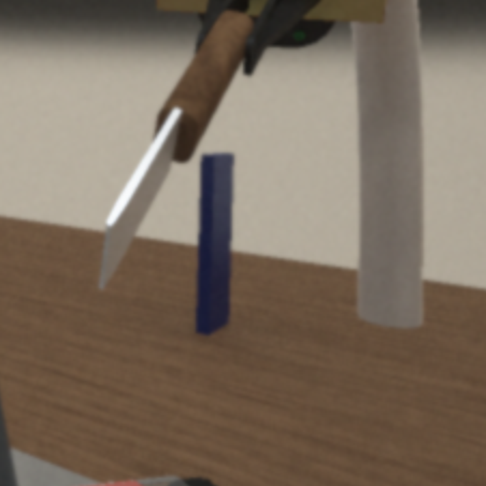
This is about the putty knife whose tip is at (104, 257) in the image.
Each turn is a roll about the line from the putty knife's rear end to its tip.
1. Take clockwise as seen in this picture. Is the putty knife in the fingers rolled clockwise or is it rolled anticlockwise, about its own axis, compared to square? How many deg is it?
clockwise, 9.3 degrees
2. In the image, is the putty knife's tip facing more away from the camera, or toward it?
toward
